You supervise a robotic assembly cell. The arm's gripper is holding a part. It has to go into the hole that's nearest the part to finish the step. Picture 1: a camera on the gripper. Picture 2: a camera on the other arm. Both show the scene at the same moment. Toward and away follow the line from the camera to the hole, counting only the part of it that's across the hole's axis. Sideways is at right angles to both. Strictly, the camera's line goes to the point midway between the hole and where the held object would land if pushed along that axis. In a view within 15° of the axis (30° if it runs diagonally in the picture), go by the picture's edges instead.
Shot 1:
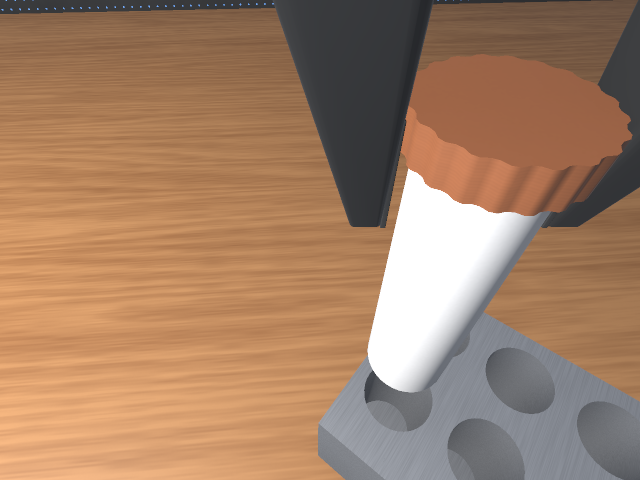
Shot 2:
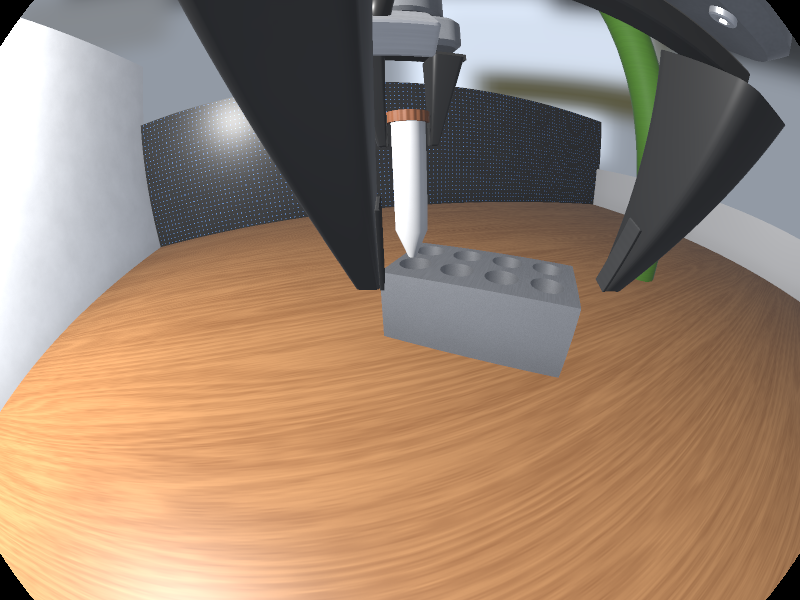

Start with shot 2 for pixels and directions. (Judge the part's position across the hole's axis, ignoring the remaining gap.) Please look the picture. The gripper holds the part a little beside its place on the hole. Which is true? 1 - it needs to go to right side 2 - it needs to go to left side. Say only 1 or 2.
1

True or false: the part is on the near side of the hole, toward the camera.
False
